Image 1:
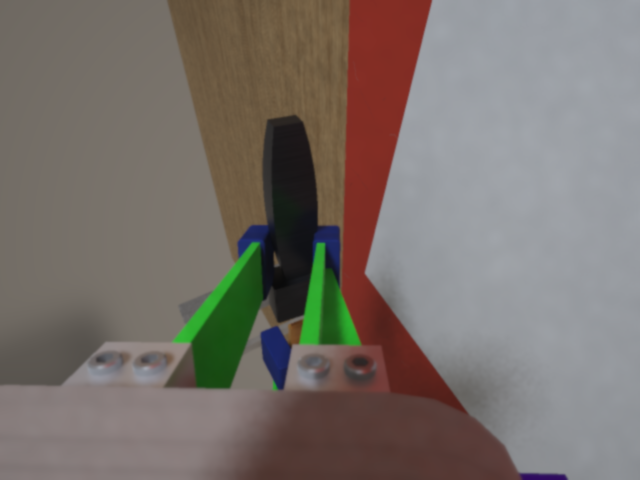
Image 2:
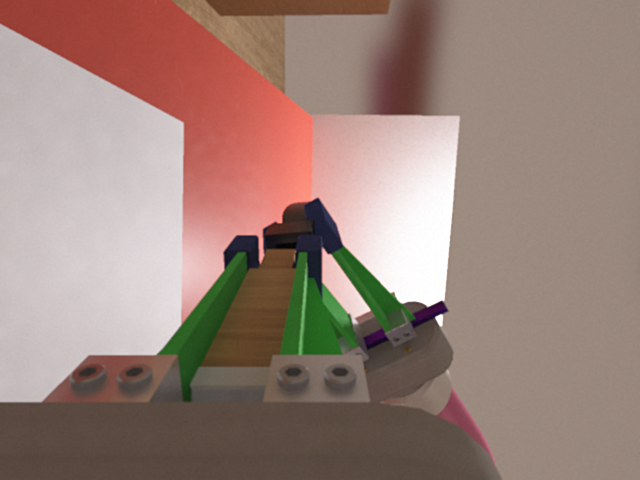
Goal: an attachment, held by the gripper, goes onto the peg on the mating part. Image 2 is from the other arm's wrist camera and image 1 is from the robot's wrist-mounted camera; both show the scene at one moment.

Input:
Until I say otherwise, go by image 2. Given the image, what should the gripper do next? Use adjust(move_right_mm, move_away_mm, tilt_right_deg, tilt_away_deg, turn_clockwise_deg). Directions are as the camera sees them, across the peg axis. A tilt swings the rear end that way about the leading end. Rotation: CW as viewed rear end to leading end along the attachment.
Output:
adjust(-3.1, -0.5, -1, 2, -6)

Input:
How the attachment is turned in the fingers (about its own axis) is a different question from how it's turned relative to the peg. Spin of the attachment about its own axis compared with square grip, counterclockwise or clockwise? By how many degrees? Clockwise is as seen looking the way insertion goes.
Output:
25° counterclockwise
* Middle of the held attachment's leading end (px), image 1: (297, 305)
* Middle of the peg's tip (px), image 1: (301, 321)
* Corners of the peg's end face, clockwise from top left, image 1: (290, 324), (311, 315), (312, 318), (291, 326)
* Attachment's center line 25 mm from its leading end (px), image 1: (294, 266)
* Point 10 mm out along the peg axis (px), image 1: (301, 307)
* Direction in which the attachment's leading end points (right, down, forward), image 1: [0.01, 0.79, 0.61]
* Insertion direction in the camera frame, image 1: [-0.03, 0.79, 0.62]
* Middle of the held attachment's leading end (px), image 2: (289, 246)
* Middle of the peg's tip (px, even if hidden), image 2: (281, 252)
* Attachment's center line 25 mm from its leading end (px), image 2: (294, 232)
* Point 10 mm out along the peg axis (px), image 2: (283, 246)
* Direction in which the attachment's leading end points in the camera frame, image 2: [-0.03, 0.30, -0.95]
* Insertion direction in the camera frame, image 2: [0.00, 0.27, -0.96]
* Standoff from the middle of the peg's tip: 14.2 mm
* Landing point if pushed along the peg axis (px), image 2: (287, 255)
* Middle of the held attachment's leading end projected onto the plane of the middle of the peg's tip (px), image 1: (297, 324)
